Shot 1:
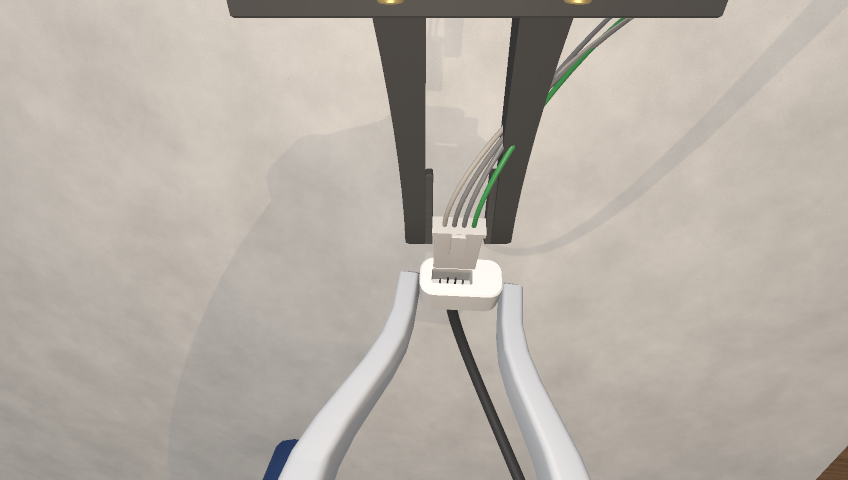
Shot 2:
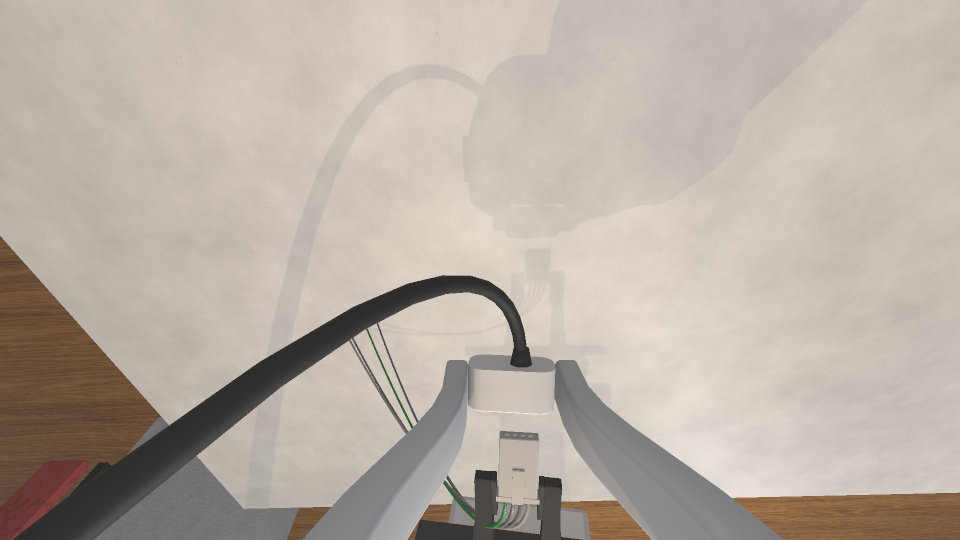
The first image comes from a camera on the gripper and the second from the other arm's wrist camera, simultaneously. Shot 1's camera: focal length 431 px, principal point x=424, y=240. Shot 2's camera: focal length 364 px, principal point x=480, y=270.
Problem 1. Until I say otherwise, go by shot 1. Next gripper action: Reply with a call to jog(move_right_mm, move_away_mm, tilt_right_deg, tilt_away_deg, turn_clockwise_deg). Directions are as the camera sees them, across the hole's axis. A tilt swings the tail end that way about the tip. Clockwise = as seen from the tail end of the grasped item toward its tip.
jog(0.0, 0.0, 0, 0, 0)

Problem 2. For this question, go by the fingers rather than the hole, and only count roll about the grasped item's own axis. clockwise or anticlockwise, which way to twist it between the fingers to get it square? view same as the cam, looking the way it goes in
anticlockwise

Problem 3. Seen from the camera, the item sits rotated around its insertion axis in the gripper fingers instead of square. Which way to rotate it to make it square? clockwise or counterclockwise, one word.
counterclockwise
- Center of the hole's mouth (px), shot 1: x=452, y=276
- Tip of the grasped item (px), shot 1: x=454, y=261
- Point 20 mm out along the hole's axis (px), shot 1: x=455, y=252
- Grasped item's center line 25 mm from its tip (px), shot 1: x=459, y=226
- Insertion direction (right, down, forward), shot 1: [0.00, 0.48, 0.88]
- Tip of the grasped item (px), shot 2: x=518, y=435
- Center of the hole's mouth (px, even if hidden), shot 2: x=519, y=404
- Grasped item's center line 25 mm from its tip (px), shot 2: x=517, y=495
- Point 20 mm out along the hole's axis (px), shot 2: x=518, y=453
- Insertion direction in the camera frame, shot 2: [0.01, -0.99, -0.11]
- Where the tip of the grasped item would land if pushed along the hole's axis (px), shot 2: x=519, y=404
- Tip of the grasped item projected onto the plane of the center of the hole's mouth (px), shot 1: x=452, y=276
